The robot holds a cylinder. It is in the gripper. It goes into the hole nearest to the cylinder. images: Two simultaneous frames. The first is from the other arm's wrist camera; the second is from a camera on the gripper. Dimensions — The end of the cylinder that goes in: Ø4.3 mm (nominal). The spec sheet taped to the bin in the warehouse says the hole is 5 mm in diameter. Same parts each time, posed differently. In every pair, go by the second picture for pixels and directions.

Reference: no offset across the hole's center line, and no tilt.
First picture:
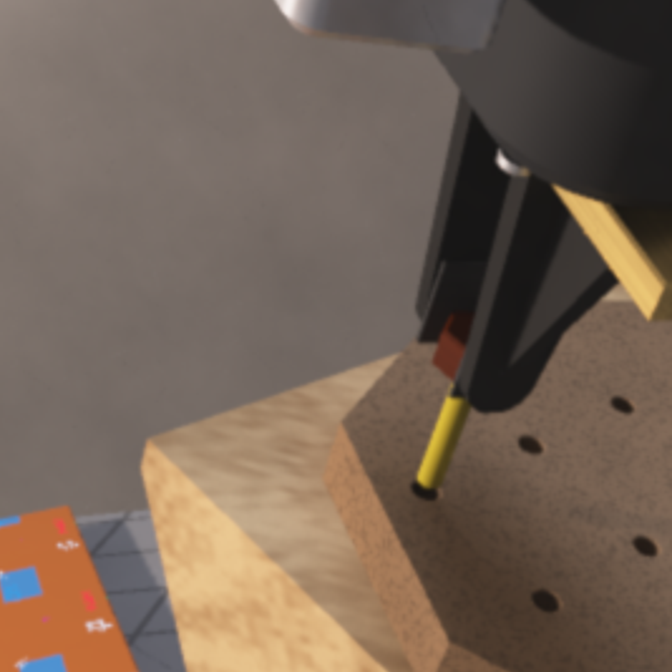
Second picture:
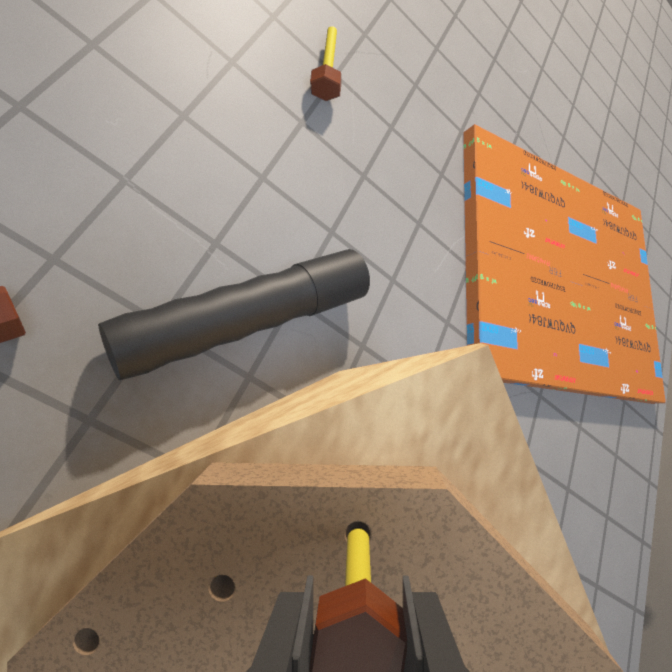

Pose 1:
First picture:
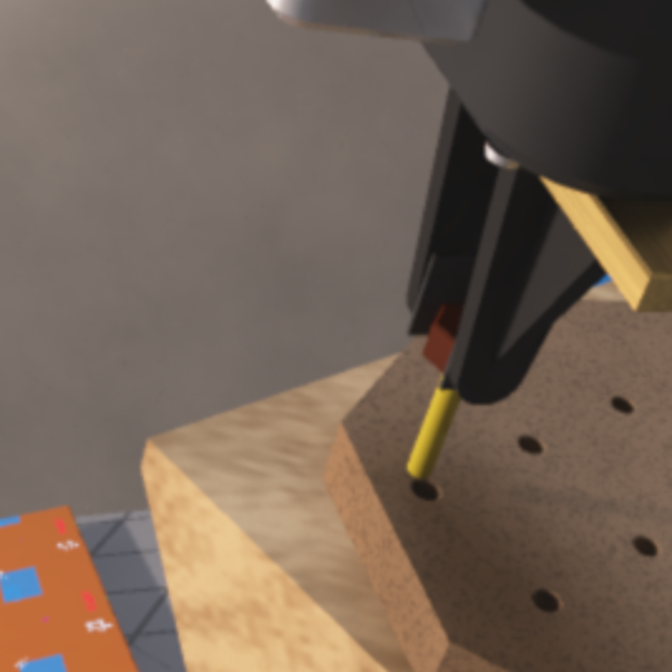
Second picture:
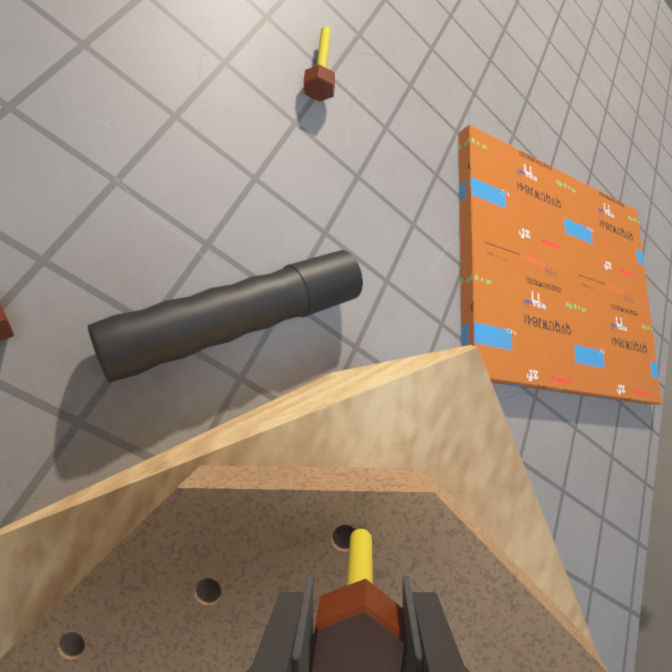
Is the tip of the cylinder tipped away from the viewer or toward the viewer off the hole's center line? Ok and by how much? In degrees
0°

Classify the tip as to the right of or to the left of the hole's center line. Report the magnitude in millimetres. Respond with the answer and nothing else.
right, 3.2 mm

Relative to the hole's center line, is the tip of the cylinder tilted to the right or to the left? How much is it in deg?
right, 1°

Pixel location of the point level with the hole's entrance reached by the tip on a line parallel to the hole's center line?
x=360, y=535
